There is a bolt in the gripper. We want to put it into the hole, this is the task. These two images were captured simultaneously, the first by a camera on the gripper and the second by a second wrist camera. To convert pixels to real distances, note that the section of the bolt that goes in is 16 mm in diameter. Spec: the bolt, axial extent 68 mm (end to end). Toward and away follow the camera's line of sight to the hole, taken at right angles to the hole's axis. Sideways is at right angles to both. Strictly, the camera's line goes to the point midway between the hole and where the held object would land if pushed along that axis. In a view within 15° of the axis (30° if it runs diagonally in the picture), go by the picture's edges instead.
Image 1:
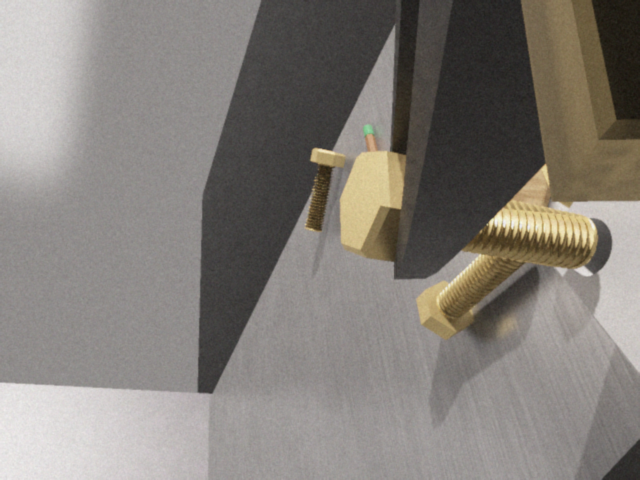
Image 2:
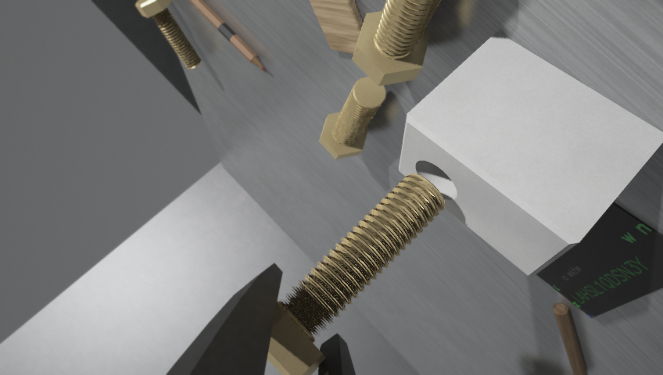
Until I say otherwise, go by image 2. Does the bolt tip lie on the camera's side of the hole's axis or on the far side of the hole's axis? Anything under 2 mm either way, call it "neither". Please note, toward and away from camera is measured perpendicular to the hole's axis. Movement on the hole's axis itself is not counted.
neither
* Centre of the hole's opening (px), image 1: (588, 246)
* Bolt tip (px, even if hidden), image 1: (576, 242)
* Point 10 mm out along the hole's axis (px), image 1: (561, 241)
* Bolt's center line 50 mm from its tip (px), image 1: (423, 213)
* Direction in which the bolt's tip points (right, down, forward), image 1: [0.93, 0.14, 0.35]
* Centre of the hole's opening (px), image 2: (435, 180)
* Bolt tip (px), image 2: (426, 191)
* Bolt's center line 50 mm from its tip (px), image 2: (311, 305)
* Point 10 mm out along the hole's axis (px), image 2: (415, 201)
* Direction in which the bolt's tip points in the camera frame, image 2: [0.71, -0.66, 0.25]
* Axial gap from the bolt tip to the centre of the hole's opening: 5.3 mm
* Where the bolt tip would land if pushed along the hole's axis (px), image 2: (437, 180)
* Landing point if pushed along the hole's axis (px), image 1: (591, 245)
